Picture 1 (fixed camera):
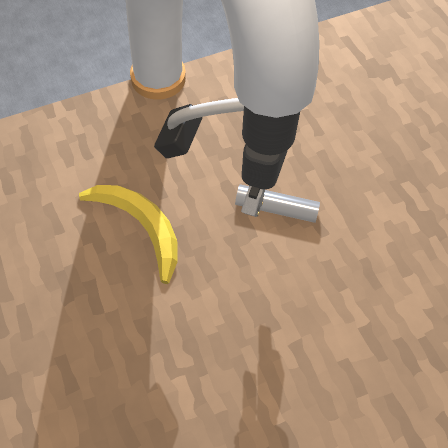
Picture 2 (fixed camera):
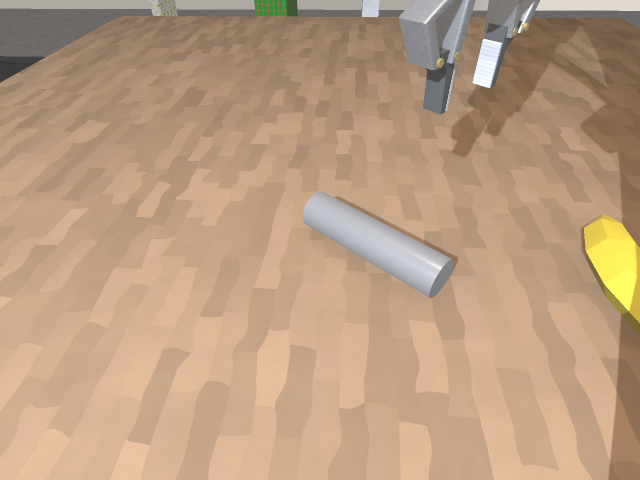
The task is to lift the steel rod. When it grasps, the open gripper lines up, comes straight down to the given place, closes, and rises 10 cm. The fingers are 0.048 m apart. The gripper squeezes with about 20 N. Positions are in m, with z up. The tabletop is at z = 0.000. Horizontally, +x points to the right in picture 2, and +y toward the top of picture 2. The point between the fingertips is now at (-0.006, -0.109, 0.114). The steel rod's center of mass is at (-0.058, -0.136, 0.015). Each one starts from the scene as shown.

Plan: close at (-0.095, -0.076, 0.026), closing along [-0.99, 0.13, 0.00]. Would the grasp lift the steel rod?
No

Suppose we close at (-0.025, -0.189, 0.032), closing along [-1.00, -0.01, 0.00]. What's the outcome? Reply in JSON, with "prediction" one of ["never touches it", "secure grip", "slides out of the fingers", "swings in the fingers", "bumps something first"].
{"prediction": "never touches it"}
